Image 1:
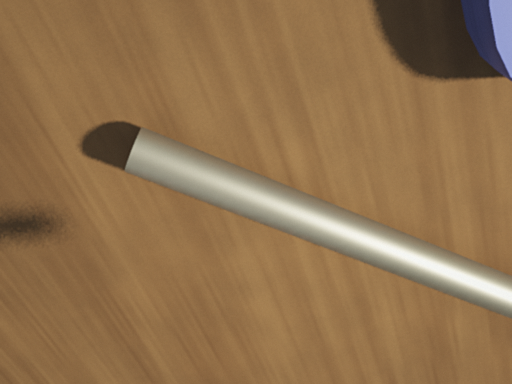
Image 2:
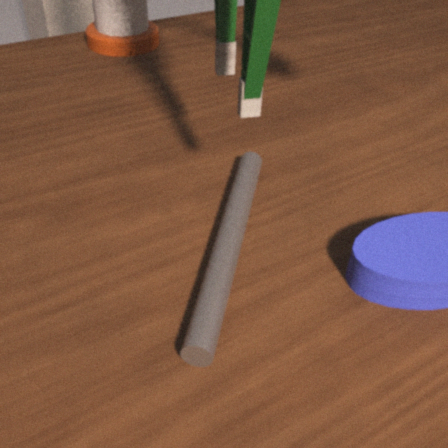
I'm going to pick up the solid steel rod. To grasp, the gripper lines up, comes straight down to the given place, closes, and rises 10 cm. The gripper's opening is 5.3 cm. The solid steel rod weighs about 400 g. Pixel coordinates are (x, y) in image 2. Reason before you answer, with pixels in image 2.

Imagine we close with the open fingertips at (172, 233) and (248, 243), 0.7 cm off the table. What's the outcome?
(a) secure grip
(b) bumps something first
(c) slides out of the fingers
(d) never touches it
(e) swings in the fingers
Way in: clear.
The fingers overlap it by 1.1 cm from their tips.
Width at the pads: 1.8 cm
Once gripped, the pads press on it head-on.
Weight: about 400 g
Center of mass: (229, 237), 0.1 cm horizontally from the middle of where it's gripped
The pads can hold that.
Answer: a
